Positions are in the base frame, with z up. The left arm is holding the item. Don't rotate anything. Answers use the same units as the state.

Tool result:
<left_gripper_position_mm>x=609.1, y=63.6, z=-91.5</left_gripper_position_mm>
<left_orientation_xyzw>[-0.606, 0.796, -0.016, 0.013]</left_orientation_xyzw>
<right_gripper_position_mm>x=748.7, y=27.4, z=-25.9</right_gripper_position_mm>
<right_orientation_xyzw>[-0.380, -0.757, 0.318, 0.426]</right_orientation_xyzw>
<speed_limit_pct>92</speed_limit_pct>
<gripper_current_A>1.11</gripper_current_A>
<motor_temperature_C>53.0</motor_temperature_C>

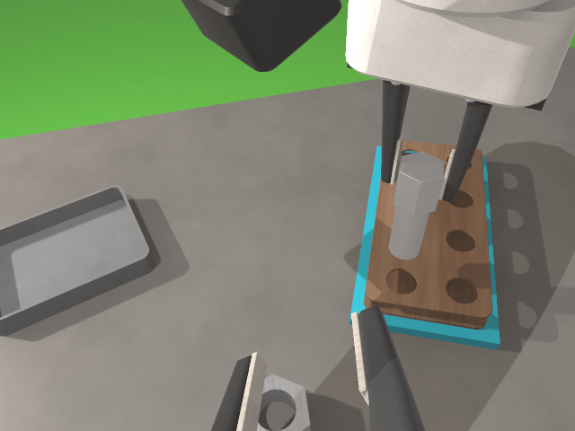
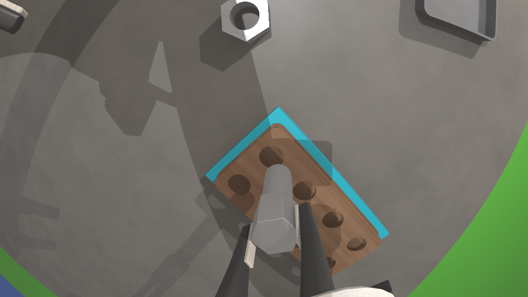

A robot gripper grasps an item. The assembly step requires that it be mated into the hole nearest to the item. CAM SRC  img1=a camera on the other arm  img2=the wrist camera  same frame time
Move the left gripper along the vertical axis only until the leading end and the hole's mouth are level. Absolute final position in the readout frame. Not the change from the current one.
x=609.1, y=63.6, z=-116.2

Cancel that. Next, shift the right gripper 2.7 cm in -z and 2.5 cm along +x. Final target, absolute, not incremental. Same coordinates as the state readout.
x=773.7, y=27.4, z=-52.9
